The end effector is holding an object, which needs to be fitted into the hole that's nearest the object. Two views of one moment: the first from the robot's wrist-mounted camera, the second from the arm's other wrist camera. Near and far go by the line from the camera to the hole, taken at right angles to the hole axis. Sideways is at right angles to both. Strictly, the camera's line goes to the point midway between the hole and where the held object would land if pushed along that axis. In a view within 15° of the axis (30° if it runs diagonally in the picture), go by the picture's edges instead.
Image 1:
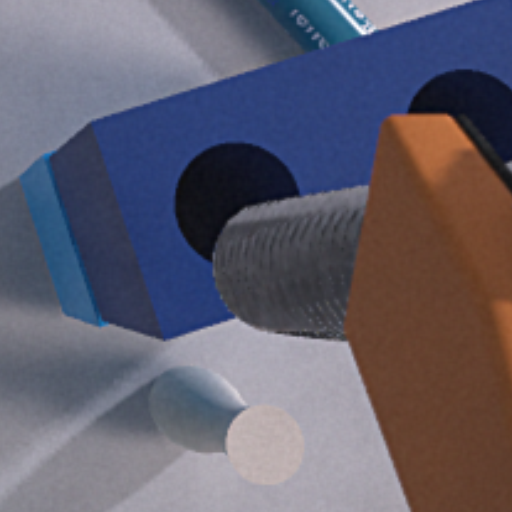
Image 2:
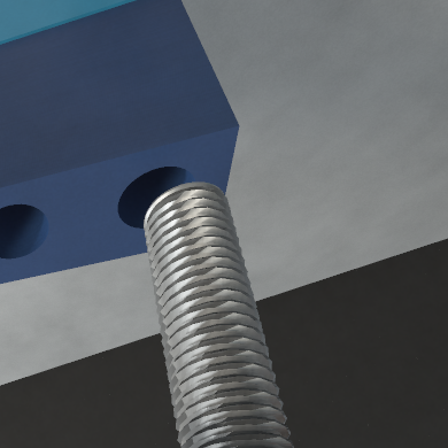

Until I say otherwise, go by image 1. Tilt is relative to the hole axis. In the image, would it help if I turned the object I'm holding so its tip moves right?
Yes

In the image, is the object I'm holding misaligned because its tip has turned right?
No

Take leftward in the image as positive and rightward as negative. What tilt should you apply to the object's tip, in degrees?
-5°

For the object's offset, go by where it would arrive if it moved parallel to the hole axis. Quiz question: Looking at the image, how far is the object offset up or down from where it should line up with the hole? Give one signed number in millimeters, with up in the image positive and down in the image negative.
-10 mm
